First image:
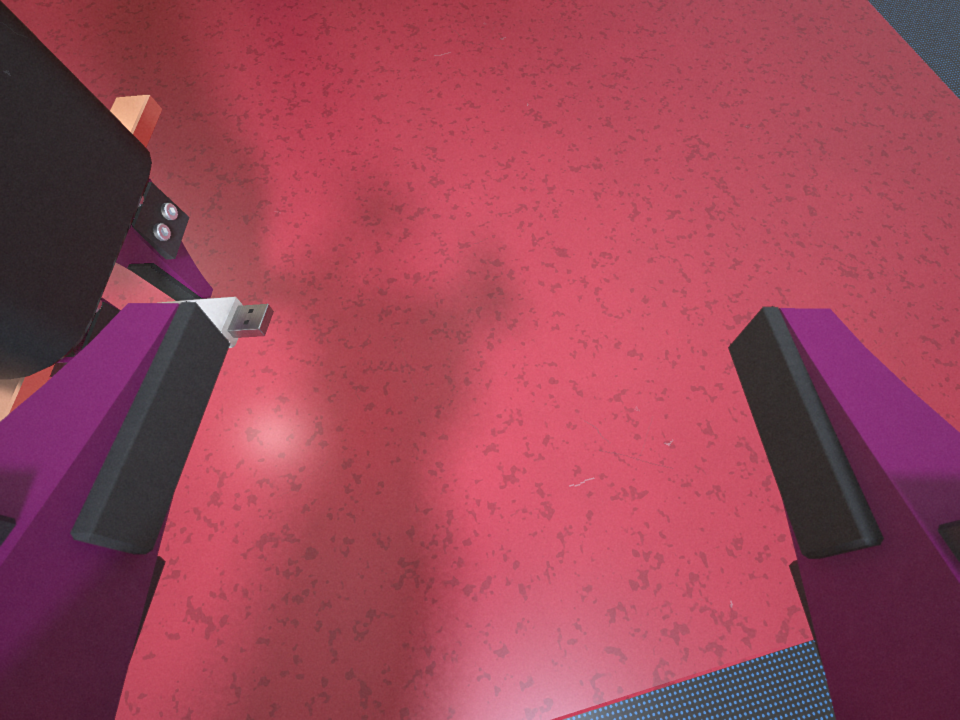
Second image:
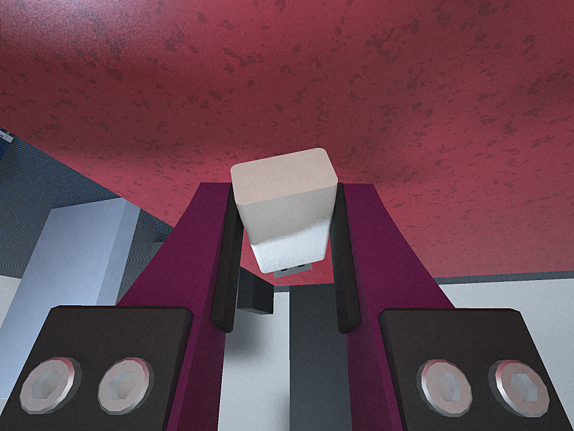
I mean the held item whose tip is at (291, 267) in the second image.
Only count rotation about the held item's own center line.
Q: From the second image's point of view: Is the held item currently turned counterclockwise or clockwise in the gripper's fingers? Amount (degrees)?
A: counterclockwise, 13.1 deg

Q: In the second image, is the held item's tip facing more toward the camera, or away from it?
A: away

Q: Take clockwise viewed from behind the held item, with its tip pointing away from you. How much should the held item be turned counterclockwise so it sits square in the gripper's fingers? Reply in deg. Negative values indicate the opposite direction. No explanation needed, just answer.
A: -13.1
